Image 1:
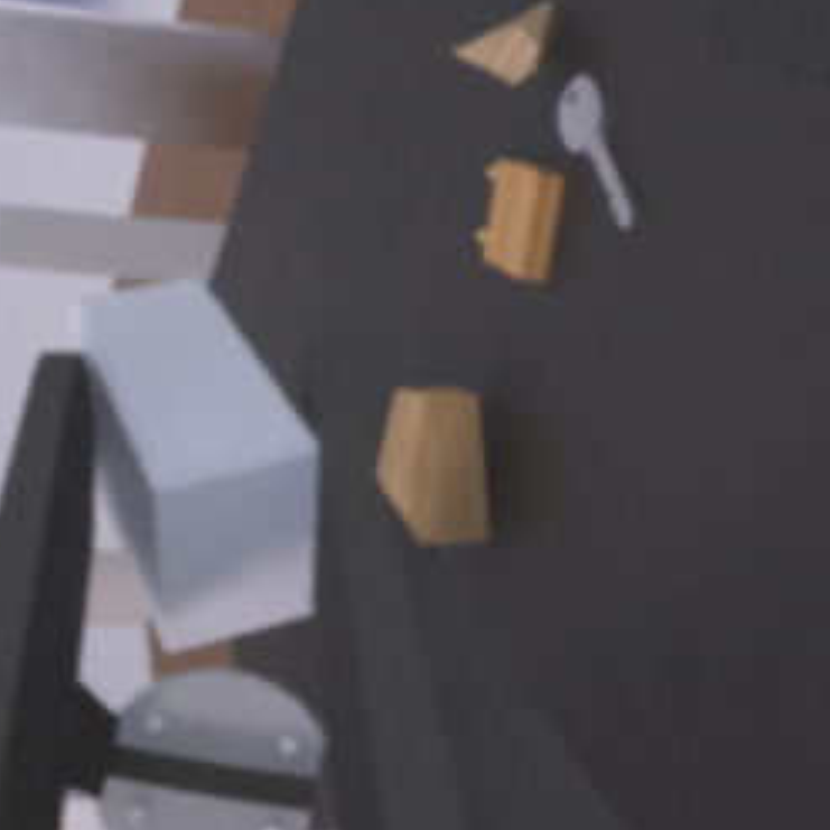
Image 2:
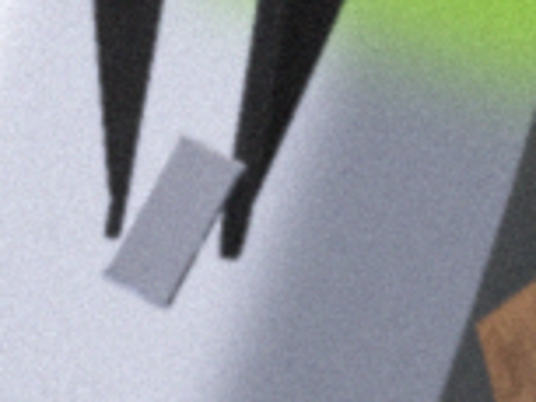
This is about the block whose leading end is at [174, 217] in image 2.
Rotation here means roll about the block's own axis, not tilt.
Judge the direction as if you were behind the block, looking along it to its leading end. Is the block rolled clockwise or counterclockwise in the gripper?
Counterclockwise
